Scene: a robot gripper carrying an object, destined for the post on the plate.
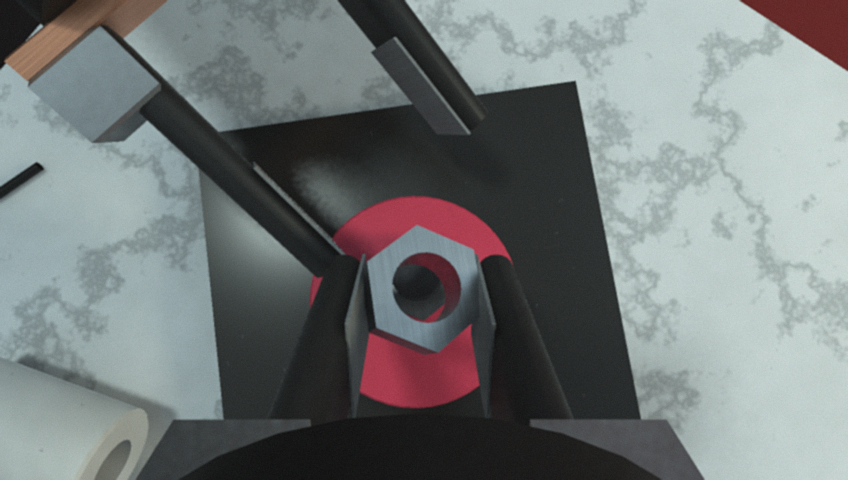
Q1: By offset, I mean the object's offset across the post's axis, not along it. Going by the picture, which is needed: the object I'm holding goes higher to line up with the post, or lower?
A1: higher
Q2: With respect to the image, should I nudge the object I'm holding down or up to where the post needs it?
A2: up
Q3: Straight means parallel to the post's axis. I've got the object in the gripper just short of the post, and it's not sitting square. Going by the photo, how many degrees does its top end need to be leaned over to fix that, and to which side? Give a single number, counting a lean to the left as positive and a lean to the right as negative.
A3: 13°
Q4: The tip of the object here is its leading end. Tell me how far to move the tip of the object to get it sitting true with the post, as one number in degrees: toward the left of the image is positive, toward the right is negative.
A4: -13°
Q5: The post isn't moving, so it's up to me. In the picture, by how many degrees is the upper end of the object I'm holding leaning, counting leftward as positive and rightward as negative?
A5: -13°
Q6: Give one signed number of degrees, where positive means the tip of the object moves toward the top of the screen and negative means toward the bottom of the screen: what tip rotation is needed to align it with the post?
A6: 9
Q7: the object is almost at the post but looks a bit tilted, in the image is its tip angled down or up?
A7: its tip is angled down.
